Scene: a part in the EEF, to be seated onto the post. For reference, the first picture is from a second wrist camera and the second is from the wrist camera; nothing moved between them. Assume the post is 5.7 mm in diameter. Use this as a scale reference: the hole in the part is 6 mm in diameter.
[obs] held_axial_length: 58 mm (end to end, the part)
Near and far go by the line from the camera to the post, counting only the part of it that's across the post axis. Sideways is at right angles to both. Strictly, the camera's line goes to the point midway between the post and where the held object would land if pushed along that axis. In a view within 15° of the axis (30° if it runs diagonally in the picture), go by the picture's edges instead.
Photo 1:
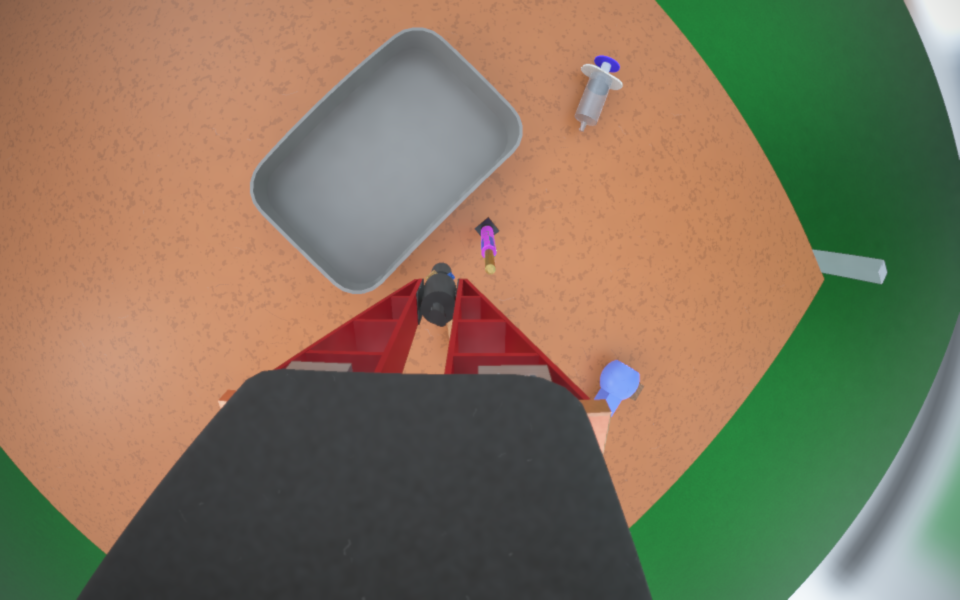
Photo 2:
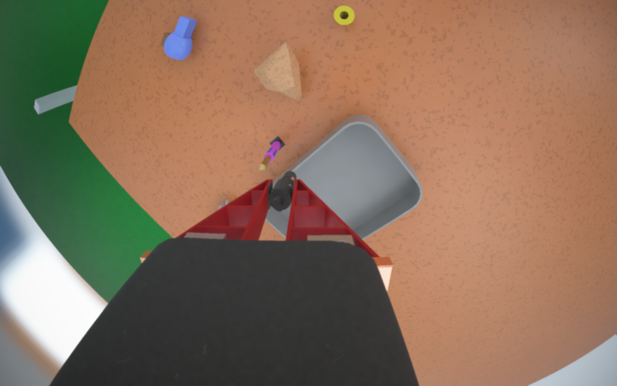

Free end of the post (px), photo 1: (490, 270)
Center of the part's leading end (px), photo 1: (441, 272)
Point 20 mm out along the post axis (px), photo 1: (491, 281)
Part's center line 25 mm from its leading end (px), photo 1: (440, 288)
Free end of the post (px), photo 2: (261, 167)
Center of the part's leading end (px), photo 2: (290, 177)
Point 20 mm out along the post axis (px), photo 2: (257, 174)
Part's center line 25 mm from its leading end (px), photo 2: (285, 187)
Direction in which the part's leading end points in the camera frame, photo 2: [0.06, -0.33, 0.94]
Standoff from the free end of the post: 16 mm
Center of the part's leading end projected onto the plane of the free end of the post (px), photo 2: (291, 171)
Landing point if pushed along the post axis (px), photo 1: (444, 263)
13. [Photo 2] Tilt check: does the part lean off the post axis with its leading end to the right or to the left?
Right
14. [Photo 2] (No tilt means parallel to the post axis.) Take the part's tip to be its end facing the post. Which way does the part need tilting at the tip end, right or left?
Left
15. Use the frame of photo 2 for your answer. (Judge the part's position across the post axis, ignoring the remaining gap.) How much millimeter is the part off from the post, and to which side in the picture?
24 mm to the right
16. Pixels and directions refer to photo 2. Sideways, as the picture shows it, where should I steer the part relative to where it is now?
Further left
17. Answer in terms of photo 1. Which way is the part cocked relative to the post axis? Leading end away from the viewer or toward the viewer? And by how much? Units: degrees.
0 deg
